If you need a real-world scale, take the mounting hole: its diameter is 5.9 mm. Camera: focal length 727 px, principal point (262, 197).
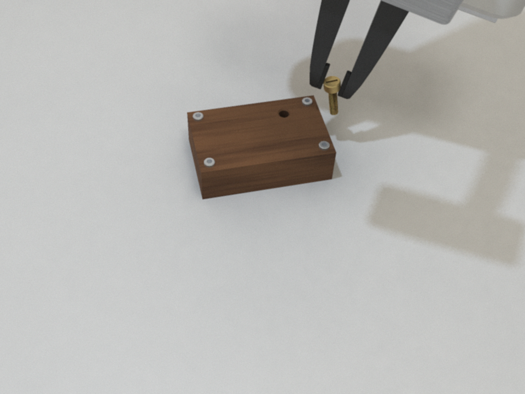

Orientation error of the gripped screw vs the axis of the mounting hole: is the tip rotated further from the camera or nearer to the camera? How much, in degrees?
Further, 2°
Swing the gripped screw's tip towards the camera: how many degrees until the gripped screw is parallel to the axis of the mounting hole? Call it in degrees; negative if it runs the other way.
+2
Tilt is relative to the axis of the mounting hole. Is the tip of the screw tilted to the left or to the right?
The tip is tilted to the right.
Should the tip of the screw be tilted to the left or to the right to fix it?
The tip should be tilted to the left.
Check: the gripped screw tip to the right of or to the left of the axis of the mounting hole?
Right
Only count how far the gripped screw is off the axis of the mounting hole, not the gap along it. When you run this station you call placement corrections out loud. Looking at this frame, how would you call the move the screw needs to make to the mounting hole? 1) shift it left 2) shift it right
1
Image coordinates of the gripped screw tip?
(334, 112)
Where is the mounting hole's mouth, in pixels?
(284, 113)
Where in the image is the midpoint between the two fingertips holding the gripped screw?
(329, 91)
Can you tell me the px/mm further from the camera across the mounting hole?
1.2
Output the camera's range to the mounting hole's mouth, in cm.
42.2 cm
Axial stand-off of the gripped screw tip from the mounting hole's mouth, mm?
1.8 mm
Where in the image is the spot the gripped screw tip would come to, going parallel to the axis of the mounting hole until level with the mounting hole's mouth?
(333, 114)
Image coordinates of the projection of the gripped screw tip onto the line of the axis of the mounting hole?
(284, 110)
